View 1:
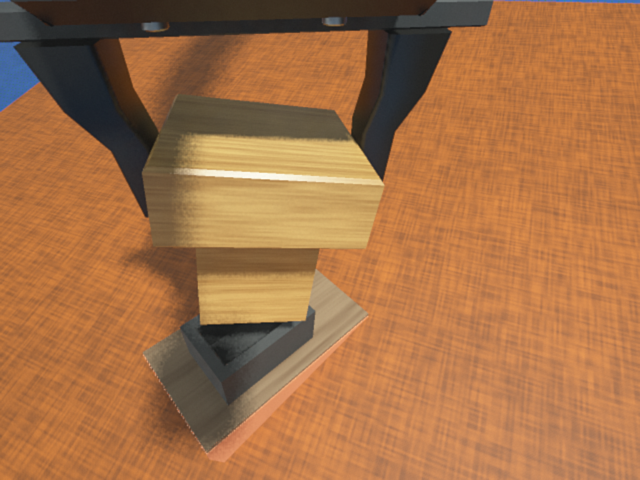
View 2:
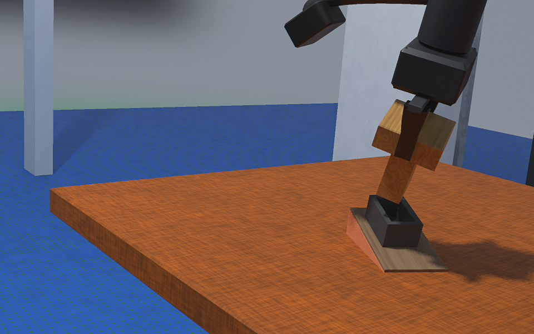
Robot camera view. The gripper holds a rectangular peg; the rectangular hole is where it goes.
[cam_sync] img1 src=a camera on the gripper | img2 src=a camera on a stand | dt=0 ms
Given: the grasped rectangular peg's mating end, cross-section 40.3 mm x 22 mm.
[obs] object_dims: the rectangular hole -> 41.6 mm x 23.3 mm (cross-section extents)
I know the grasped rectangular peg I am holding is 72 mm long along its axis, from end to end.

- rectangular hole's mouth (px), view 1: (249, 318)
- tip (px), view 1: (253, 301)
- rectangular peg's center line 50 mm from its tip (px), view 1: (260, 196)
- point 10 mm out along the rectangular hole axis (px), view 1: (247, 306)
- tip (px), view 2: (393, 188)
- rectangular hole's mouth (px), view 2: (395, 209)
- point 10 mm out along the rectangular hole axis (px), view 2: (397, 200)
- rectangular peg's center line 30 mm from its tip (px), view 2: (403, 162)
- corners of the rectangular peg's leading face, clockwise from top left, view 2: (388, 173), (410, 182), (398, 204), (375, 194)
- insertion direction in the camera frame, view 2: [-0.12, 0.88, 0.45]
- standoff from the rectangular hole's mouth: 2.19 cm
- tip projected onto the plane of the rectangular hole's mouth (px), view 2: (388, 208)
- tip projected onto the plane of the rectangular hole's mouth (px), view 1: (256, 329)
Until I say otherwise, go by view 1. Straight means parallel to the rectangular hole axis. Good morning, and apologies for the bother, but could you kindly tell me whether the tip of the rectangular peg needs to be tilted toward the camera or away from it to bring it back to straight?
Away
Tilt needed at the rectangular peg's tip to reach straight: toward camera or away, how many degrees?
Away, 7°
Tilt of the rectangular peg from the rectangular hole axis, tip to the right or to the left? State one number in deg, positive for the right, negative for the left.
-7
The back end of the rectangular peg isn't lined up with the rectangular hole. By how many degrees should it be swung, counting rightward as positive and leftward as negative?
-7°
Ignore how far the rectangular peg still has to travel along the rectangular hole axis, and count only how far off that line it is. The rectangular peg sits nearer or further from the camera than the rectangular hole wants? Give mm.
Nearer, 6.4 mm.
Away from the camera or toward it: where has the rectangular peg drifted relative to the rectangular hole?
Toward it
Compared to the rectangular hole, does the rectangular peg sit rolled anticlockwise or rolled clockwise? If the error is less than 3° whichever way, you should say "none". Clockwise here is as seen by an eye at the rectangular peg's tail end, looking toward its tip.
clockwise
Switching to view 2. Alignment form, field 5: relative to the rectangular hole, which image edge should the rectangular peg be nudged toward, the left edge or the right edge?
Right edge
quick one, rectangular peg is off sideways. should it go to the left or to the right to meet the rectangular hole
to the right
